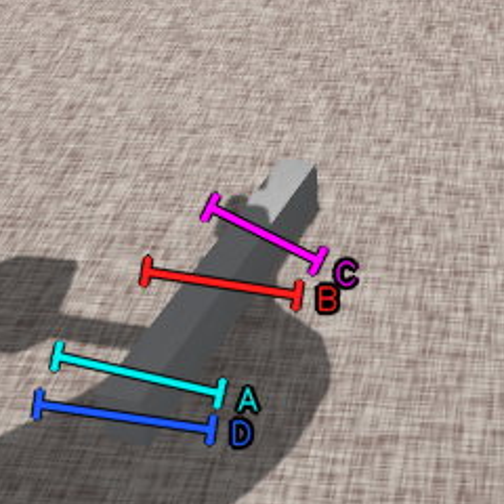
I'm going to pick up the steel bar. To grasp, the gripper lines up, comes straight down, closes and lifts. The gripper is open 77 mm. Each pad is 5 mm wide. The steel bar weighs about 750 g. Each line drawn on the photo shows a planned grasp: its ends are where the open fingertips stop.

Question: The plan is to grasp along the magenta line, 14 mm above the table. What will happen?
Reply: It swings in the fingers, since they grip too far from its center of mass.
